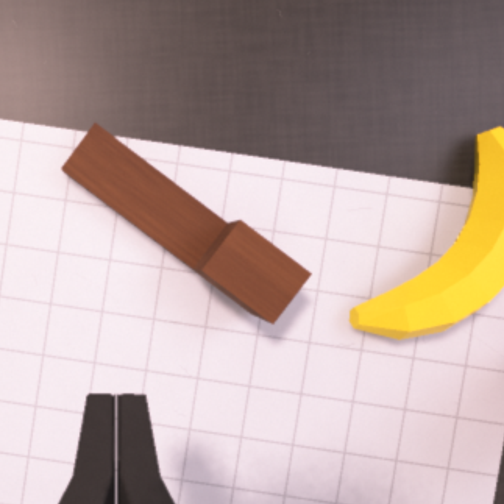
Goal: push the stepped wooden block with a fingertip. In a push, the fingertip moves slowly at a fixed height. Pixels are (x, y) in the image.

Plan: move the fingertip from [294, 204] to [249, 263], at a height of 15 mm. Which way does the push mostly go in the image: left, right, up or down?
down

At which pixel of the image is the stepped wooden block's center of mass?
[205, 241]

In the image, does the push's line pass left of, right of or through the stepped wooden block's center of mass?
Right of it

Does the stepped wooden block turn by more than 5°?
Yes.
